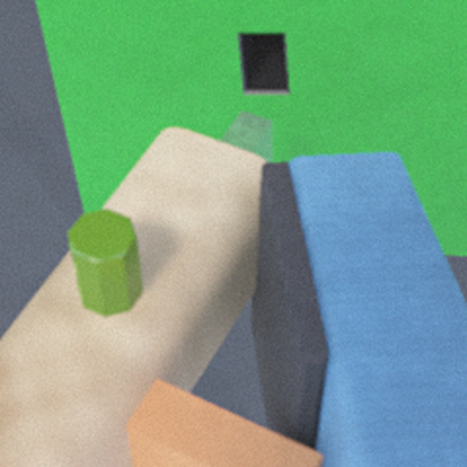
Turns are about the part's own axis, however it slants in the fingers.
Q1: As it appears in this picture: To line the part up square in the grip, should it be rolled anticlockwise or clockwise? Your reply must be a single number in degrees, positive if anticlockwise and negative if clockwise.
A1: -4.6
